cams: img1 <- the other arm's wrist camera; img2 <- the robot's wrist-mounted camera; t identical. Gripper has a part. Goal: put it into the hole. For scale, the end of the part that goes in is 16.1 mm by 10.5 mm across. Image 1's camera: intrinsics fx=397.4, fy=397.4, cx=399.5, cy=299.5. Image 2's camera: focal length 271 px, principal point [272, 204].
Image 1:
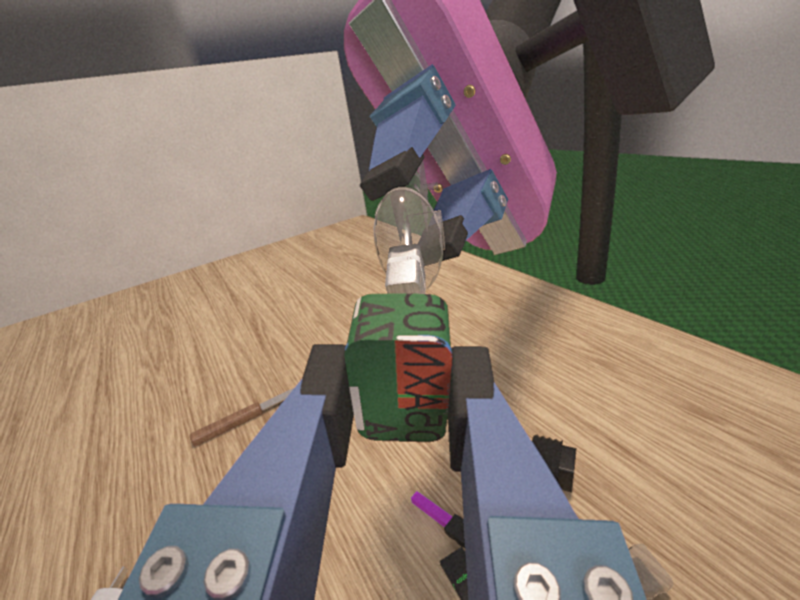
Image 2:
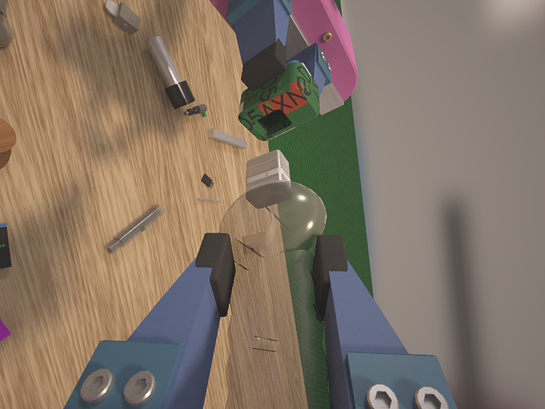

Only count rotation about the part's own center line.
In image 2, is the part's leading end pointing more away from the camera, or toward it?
away
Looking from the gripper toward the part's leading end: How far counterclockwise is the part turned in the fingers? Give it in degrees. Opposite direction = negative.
24
